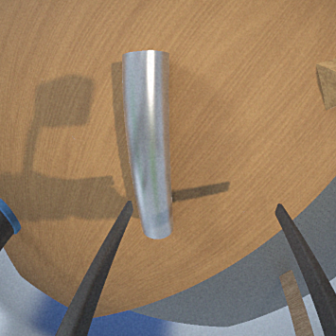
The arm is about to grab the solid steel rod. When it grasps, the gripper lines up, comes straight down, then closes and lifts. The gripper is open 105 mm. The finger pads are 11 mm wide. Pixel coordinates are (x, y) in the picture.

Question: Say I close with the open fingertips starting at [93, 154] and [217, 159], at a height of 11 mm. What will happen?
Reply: It's held firmly, and lifts cleanly.
